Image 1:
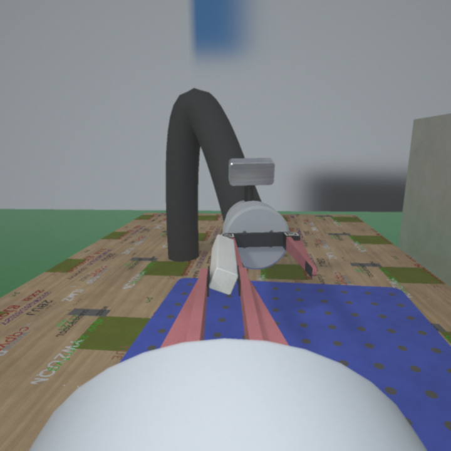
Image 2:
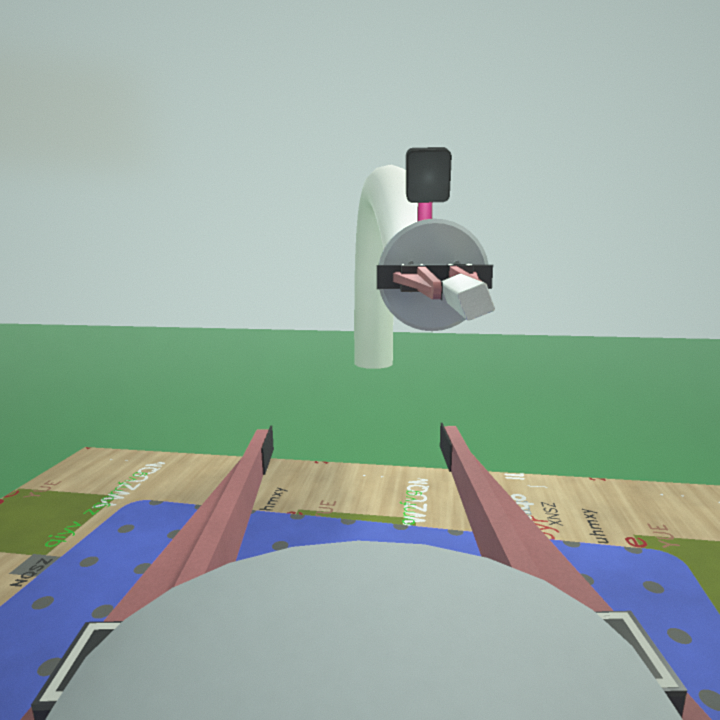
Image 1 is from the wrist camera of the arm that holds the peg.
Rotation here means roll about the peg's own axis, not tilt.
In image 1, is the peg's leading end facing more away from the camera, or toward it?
away

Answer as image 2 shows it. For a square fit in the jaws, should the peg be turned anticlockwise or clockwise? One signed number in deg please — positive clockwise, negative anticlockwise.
+22.0

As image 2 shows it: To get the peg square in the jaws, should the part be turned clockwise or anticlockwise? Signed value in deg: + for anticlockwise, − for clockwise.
-22.0
